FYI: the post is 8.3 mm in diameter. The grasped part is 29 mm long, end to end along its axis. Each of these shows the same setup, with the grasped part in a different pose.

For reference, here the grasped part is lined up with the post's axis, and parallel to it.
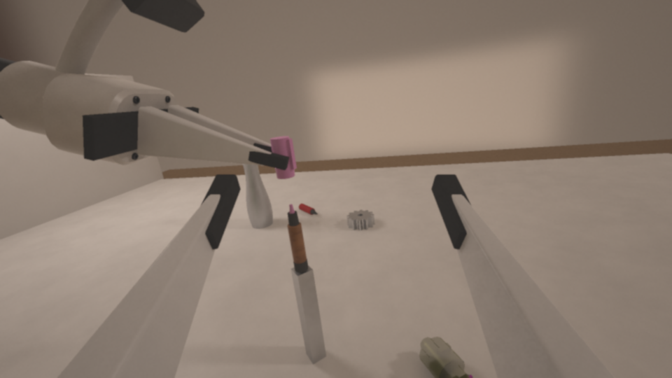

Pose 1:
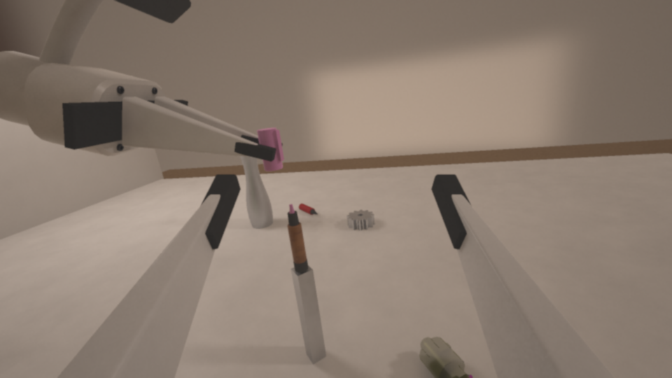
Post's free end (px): [290, 204]
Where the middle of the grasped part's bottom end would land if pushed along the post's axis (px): [280, 205]
